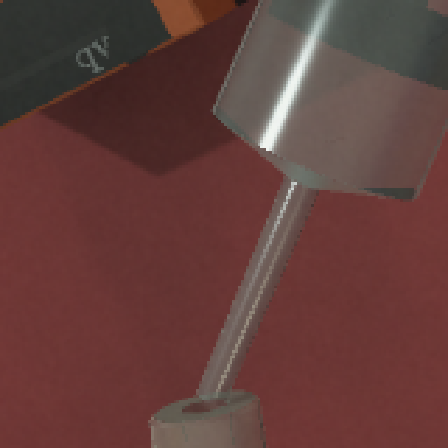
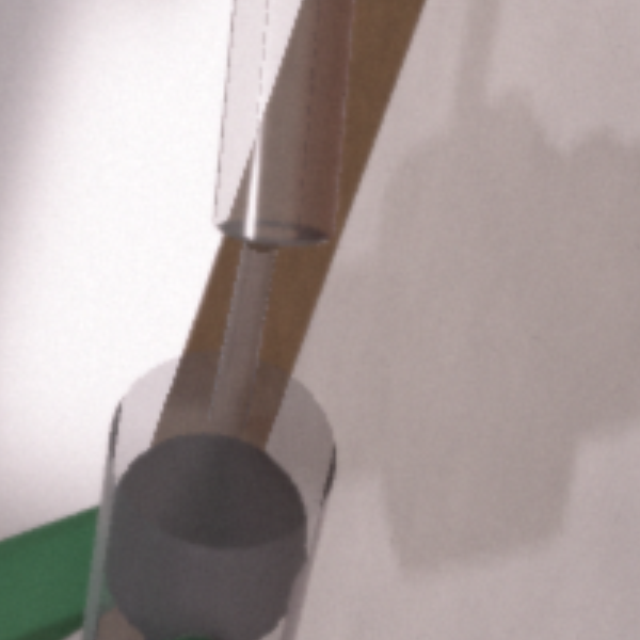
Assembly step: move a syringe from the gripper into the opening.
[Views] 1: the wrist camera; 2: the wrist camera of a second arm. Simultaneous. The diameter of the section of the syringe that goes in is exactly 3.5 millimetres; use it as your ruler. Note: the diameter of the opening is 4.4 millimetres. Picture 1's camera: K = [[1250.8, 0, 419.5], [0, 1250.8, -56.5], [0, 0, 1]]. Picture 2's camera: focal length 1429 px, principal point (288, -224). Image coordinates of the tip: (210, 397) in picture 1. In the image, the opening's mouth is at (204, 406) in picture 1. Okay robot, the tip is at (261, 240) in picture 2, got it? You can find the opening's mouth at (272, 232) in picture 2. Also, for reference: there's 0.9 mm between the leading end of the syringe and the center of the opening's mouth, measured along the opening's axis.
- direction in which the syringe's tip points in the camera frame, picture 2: [0.15, -0.89, -0.43]
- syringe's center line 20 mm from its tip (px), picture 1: (296, 198)
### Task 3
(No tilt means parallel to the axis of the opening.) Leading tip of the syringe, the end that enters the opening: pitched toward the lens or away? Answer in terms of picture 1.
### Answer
Away
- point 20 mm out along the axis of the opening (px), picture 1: (177, 191)
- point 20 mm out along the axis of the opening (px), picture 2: (250, 483)
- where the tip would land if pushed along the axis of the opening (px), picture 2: (262, 229)
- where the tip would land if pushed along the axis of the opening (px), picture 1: (211, 407)
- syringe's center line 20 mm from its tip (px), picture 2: (230, 406)
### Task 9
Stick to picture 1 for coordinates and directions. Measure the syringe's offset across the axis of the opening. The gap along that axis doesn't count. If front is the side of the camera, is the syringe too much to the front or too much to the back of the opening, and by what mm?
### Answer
Too much to the front, 1.0 mm.
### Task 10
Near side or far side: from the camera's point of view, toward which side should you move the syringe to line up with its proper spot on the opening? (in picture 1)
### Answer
Far side
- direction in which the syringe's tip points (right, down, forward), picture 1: [-0.39, 0.92, -0.03]
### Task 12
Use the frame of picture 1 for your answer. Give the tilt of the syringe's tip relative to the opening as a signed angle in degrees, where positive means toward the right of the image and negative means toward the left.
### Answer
-30°
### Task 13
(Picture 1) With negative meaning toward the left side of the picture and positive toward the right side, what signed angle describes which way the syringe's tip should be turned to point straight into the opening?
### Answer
+30°
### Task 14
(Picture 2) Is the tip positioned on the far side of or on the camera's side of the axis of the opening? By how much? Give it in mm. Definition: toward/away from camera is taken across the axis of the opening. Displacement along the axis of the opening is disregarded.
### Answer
0.8 mm to the far side
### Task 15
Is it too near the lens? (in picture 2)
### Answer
No
